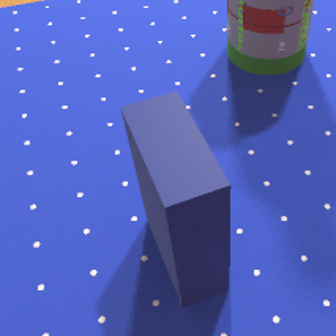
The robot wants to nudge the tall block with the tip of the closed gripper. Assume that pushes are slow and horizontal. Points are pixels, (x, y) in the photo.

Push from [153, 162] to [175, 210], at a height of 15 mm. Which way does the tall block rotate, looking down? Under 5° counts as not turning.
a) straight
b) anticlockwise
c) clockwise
a
